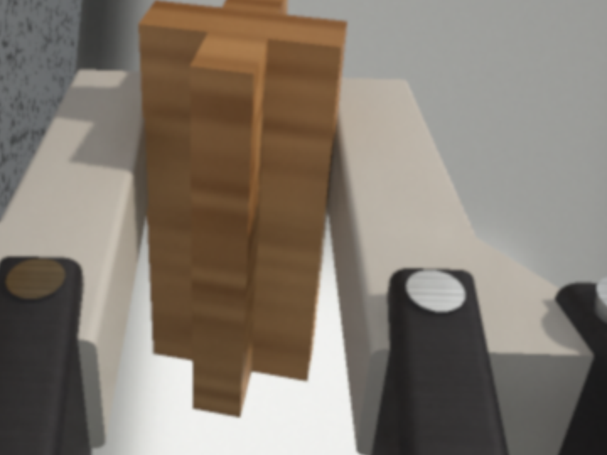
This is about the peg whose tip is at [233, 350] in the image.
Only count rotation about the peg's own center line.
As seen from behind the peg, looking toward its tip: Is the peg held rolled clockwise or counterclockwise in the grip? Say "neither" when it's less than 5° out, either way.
clockwise

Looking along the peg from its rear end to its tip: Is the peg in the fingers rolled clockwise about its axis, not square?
yes

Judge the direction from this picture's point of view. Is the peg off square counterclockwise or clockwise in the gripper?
clockwise

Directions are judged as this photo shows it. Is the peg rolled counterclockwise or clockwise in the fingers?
clockwise
